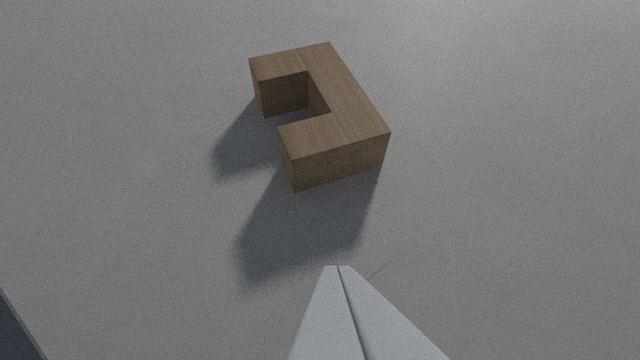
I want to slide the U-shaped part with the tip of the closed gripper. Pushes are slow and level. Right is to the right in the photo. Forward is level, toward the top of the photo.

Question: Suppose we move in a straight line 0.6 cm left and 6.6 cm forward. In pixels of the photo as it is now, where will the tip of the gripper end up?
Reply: [322, 158]

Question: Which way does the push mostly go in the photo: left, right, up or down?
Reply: up

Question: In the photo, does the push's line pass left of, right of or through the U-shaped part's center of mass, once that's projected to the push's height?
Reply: Through it

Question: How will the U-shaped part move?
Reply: It slides along with almost no turn.
